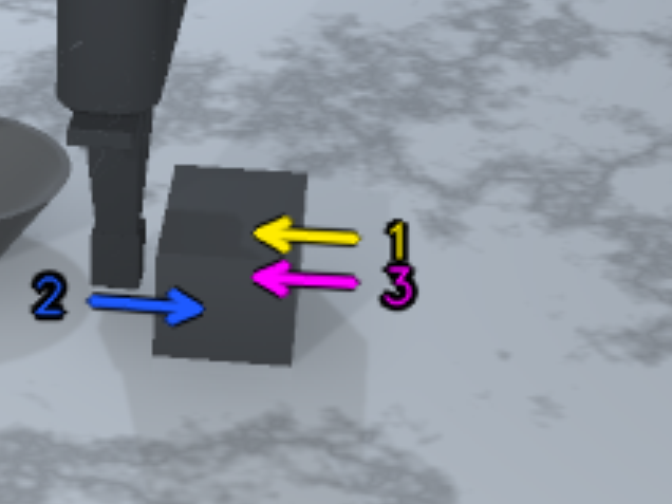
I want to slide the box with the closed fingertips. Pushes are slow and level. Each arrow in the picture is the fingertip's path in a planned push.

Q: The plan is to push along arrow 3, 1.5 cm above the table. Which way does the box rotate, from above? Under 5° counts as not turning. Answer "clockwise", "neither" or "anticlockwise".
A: neither
